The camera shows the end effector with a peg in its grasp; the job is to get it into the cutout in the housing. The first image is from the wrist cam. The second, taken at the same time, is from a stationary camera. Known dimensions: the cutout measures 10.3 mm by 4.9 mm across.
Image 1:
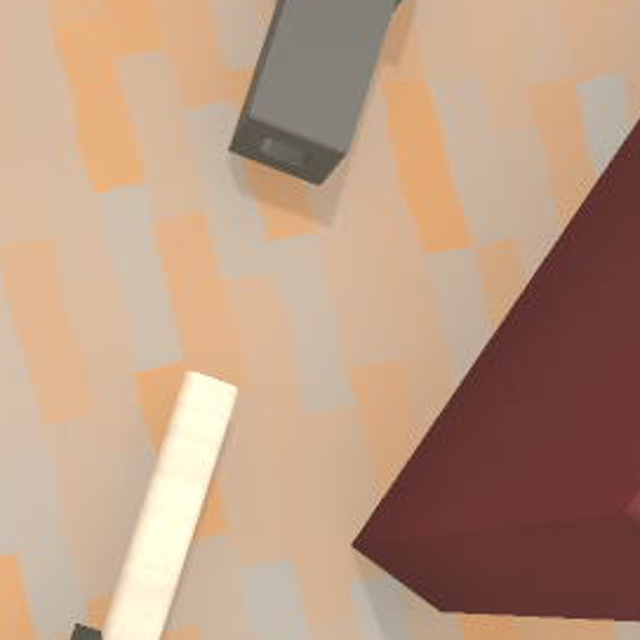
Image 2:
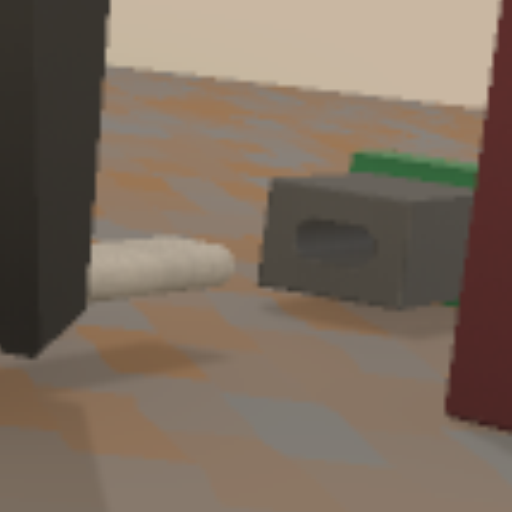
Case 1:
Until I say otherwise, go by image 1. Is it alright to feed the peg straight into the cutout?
Yes. It's lined up and straight, so push it straight in.

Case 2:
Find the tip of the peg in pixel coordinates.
[211, 382]

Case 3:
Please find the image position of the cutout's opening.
[285, 153]

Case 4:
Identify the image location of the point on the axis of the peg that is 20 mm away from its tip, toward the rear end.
[177, 487]

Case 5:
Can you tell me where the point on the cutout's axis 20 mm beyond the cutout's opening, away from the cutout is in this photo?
[253, 254]

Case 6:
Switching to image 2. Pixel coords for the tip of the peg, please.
[191, 261]

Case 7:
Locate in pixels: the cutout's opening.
[333, 243]

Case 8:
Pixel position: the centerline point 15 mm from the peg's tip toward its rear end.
[136, 267]

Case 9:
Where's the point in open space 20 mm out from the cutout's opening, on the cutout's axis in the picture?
[273, 251]

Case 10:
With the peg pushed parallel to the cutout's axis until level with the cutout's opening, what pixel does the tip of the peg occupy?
[333, 244]

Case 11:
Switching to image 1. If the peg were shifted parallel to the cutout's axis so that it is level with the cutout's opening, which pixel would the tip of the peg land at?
[285, 153]

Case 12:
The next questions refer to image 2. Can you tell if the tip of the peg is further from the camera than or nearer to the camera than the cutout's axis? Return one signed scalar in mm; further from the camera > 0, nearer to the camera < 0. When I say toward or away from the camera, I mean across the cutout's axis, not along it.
0.0
